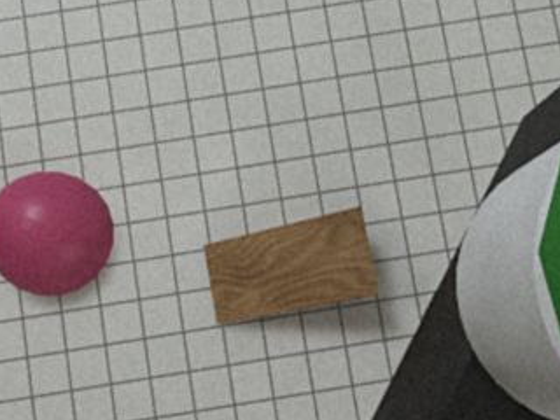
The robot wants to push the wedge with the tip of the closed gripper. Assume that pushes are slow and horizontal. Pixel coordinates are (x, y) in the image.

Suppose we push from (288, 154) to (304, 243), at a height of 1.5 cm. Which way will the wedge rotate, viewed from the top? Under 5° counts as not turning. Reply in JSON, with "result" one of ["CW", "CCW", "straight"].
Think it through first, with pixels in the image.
In the image, it goes mostly down.
The center of mass is at (307, 265).
The push's line passes through the center of mass.
Pushing down, through the center of mass, slides it with almost no turn.
Answer: {"result": "straight"}
